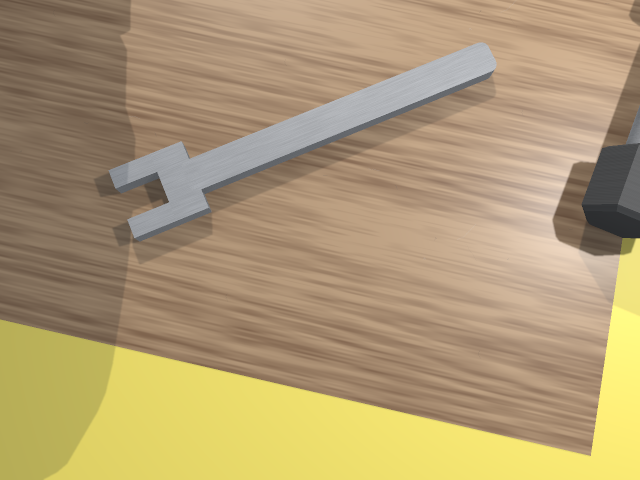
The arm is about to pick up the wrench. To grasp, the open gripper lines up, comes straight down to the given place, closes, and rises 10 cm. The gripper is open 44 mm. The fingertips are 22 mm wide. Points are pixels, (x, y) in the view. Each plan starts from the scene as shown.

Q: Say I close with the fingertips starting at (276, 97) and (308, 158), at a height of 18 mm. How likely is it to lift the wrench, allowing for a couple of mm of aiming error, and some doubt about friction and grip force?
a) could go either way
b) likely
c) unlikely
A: c

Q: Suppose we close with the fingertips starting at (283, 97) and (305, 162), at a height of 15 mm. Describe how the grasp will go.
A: The fingers miss it, and close on air.

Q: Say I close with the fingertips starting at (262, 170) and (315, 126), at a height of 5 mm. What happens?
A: A finger hits the wrench on the way in.
